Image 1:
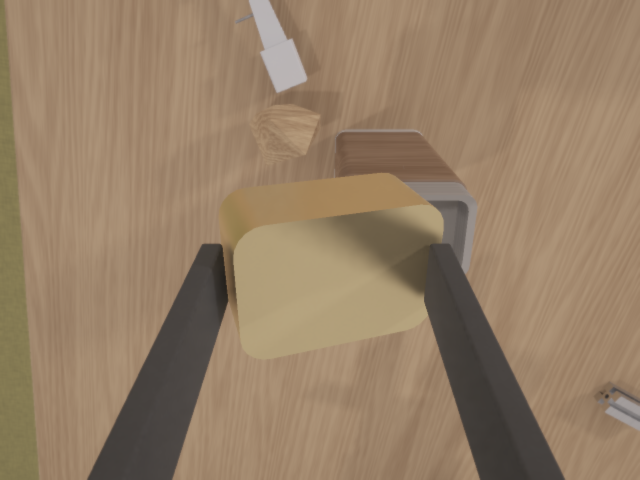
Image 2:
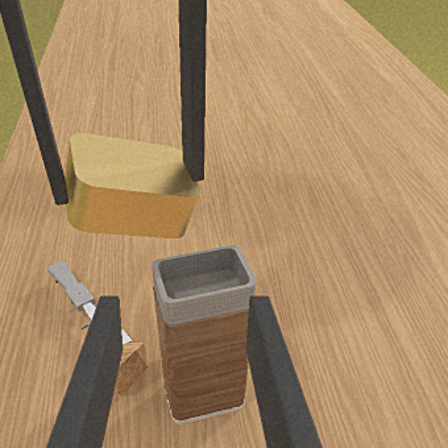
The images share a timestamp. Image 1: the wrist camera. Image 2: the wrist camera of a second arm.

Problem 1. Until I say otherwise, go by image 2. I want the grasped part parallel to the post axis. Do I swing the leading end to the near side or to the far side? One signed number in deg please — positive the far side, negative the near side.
-2

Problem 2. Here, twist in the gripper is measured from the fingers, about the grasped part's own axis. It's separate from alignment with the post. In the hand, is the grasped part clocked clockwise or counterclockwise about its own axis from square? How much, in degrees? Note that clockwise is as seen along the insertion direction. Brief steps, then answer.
Across its leading end, its midline runs from (65, 202) to (178, 213)
Square in the fingers, that would run from (65, 203) to (178, 213)
So it's rolled about 1° clockwise
=> Clockwise, 1°

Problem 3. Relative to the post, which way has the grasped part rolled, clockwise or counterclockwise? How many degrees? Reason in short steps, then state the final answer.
Across its leading end, its midline runs from (65, 202) to (178, 213)
Matched to the post, that would run from (65, 202) to (178, 213)
So it's rolled about 0°
=> 0°

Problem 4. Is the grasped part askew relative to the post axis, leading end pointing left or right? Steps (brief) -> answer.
Leading end at (124, 208)
20 mm back along its center line: (135, 168)
If it were straight, that would be at (118, 166)
The difference has a component of 16.4 px right
At about 2.49 px/mm, that's 16.4 / 2.49 = 6.6 mm
Its rear end leans asin(6.6 / 20) = 19° that way, so its leading end points left
=> Left

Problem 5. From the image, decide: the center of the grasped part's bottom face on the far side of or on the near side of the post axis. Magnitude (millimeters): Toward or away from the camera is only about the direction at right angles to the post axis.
Far side, 7.8 mm

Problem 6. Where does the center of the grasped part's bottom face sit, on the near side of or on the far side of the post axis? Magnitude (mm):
Far side, 7.8 mm

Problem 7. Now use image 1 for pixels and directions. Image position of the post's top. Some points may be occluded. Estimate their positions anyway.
(407, 238)

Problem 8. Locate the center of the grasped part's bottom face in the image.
(315, 242)

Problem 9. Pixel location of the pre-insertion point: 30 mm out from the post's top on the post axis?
(423, 278)

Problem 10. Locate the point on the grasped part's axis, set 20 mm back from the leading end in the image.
(340, 279)

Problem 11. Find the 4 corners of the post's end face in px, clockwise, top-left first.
(342, 195), (479, 195), (468, 278), (341, 278)

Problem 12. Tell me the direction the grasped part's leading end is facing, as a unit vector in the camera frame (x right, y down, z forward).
[-0.32, -0.47, 0.82]

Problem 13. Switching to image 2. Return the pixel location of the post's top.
(202, 272)

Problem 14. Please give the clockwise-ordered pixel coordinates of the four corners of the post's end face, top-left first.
(150, 260), (237, 243), (259, 284), (163, 304)

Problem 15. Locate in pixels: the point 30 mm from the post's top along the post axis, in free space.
(202, 221)

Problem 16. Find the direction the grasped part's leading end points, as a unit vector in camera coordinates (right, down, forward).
[-0.30, 0.65, 0.70]

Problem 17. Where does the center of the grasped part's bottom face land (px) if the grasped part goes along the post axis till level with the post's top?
(133, 266)

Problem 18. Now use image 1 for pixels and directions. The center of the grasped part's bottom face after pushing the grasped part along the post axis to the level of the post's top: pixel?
(317, 201)
